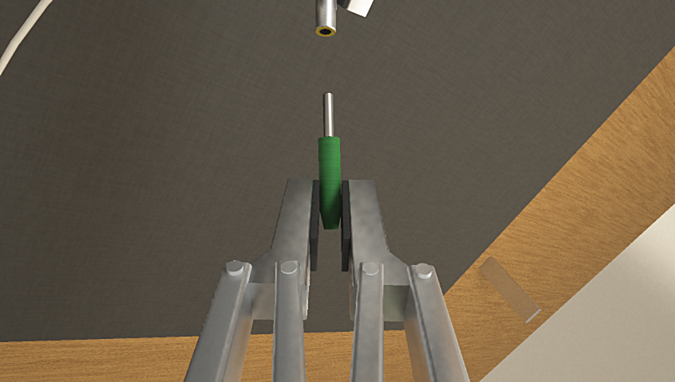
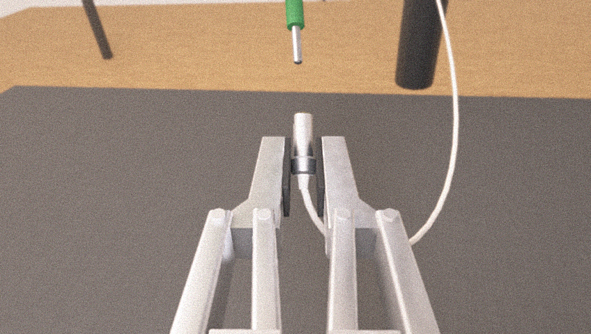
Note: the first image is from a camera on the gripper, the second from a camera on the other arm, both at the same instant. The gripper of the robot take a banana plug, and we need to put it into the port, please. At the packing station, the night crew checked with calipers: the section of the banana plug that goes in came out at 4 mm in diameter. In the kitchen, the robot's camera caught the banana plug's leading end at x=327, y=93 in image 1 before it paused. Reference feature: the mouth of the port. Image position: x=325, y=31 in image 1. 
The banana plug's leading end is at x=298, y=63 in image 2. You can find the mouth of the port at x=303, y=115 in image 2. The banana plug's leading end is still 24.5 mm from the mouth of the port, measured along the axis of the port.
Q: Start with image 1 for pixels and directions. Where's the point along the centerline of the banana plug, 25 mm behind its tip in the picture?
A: x=329, y=156
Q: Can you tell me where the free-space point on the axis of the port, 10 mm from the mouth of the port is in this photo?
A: x=324, y=55
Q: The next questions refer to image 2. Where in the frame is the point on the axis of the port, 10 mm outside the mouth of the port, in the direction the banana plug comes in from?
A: x=303, y=93
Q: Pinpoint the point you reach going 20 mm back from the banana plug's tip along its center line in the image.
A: x=295, y=22
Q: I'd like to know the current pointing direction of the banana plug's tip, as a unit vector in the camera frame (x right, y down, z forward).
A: [0.06, 0.98, -0.17]
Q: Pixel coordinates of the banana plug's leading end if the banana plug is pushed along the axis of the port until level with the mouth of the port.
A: x=298, y=115
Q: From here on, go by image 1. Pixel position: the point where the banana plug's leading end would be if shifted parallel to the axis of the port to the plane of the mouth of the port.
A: x=328, y=34
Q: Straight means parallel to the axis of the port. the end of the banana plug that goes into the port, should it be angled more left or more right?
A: right
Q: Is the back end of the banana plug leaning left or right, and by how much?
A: Right, 2°
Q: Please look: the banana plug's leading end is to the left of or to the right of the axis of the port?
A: right
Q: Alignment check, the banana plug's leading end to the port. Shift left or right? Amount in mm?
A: 1 mm left
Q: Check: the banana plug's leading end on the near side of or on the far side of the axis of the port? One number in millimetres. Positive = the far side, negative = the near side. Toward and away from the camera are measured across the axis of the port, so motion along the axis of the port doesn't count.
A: 2
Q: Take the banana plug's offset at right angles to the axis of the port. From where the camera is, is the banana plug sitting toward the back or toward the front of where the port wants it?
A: back
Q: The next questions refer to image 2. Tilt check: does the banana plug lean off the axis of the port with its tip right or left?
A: right
